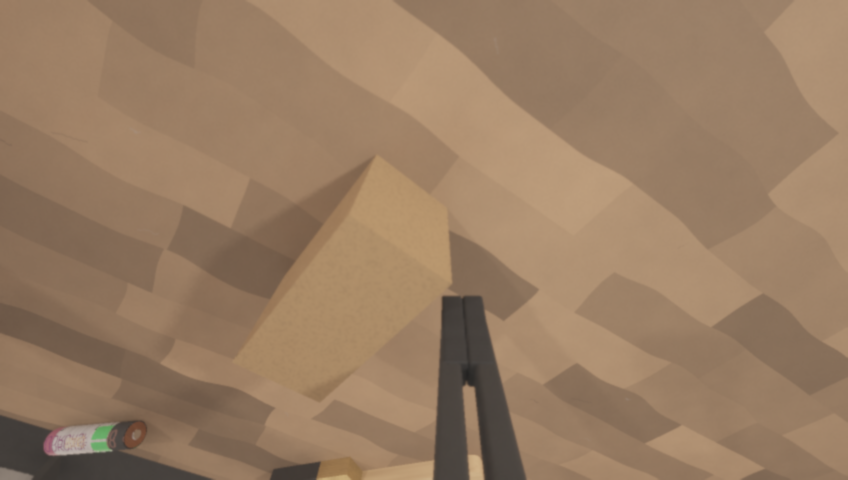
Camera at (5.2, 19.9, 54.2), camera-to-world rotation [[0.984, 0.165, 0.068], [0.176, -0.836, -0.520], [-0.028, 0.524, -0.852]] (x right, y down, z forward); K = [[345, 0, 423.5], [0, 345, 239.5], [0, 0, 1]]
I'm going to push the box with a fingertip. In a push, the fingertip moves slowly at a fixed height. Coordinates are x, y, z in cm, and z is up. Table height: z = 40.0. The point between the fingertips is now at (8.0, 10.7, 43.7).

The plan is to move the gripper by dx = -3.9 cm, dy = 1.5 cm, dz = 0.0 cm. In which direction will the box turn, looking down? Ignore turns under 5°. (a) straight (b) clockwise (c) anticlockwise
c

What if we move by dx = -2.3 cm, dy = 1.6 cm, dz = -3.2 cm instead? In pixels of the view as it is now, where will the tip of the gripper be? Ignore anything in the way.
(414, 224)

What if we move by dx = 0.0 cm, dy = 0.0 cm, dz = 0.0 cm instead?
(461, 306)

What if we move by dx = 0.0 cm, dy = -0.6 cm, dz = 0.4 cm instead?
(458, 324)

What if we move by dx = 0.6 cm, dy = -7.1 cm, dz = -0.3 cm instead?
(440, 404)

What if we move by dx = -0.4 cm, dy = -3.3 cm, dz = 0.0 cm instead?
(435, 360)

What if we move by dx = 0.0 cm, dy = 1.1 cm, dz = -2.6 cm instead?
(463, 248)
